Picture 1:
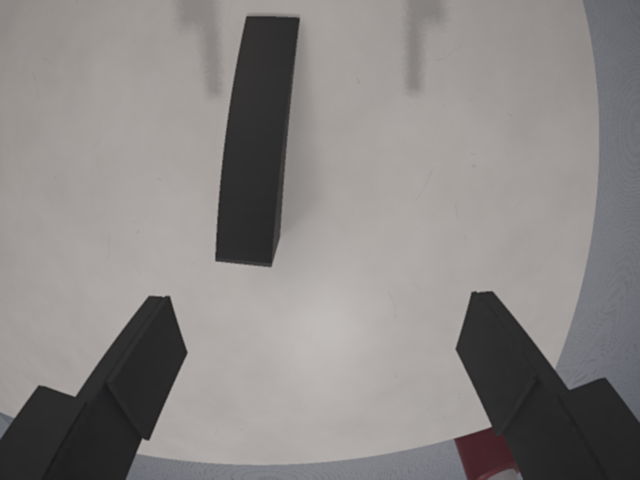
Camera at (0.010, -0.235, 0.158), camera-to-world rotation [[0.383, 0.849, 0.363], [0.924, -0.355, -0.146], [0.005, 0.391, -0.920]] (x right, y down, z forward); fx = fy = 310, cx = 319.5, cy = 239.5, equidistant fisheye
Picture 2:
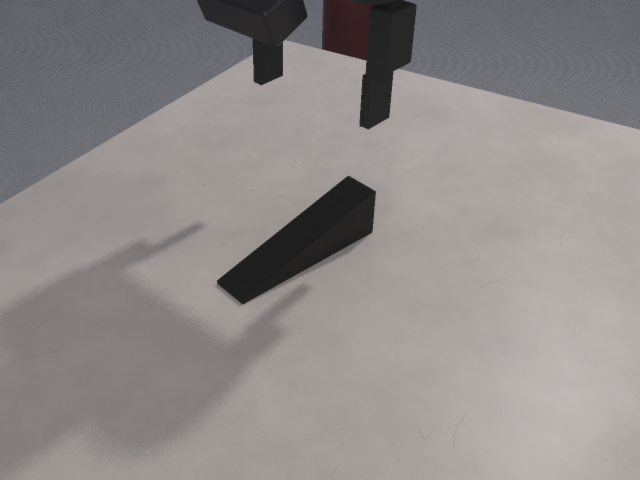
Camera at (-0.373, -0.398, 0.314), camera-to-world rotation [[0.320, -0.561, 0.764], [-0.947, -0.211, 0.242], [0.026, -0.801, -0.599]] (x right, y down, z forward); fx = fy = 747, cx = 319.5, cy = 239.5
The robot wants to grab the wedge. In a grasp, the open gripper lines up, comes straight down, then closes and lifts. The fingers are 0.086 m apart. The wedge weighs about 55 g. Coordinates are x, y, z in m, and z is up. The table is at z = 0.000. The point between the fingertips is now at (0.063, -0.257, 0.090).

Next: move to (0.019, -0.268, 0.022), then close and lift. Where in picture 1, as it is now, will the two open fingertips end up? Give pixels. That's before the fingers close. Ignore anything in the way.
(171, 168) and (354, 160)

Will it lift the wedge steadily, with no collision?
Yes
